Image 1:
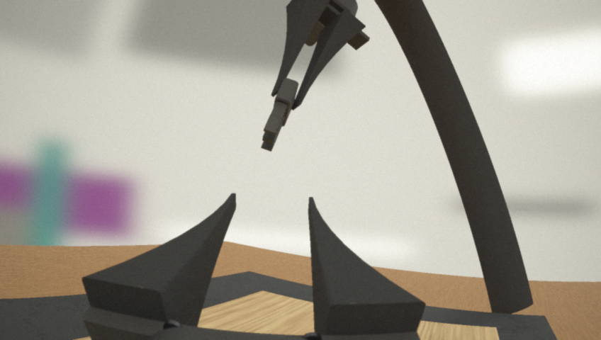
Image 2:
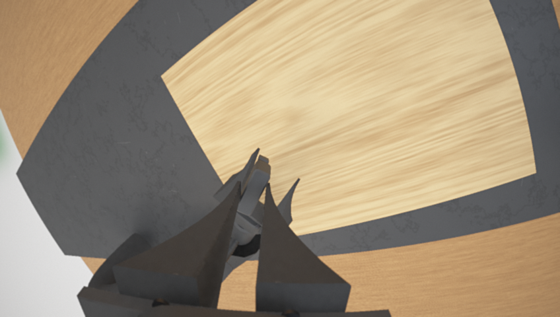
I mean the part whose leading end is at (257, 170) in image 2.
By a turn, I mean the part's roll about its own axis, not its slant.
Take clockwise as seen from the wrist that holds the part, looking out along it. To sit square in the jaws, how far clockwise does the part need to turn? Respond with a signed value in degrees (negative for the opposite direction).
-24
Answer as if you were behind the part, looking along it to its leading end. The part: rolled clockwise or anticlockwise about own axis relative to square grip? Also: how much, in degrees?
24 degrees clockwise
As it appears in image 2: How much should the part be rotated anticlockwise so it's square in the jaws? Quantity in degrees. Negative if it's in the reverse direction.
+24
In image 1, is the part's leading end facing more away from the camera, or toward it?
toward
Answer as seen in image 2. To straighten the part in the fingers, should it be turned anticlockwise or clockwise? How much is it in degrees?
24 degrees anticlockwise
